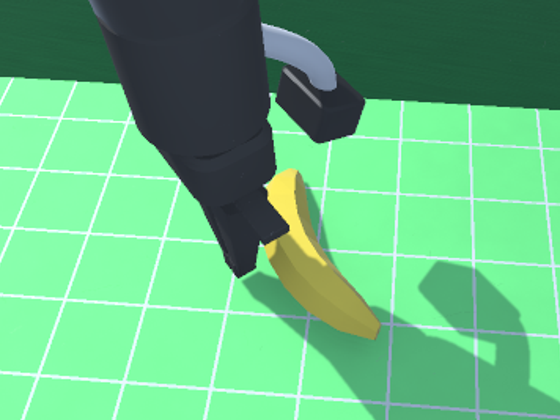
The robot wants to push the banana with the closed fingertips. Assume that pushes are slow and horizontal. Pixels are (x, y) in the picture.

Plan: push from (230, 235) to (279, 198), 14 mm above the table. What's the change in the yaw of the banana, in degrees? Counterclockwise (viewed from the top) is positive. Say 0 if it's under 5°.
-20
